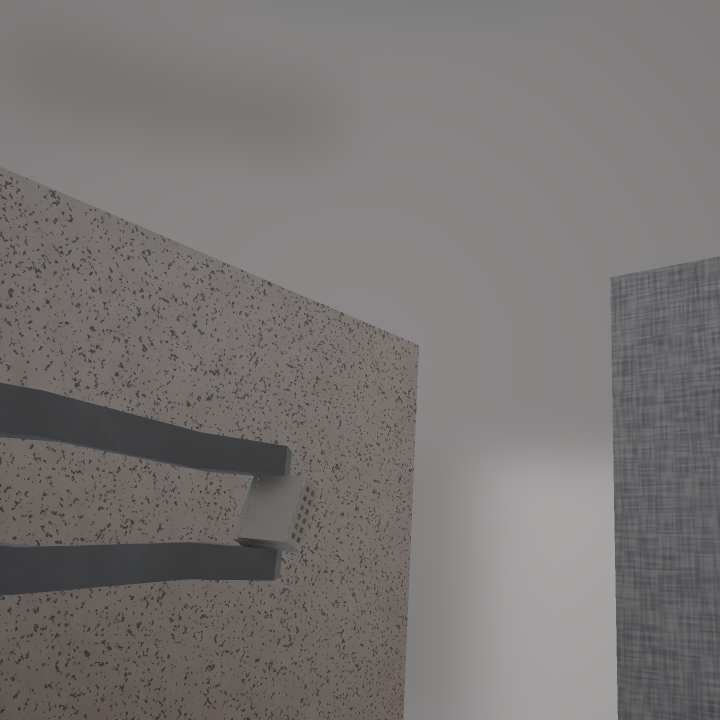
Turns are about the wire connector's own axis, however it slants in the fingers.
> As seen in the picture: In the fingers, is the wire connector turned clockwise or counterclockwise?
Clockwise
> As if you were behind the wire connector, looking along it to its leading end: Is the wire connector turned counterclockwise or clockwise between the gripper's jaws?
Counterclockwise
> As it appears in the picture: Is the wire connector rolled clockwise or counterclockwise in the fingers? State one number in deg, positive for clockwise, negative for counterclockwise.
20
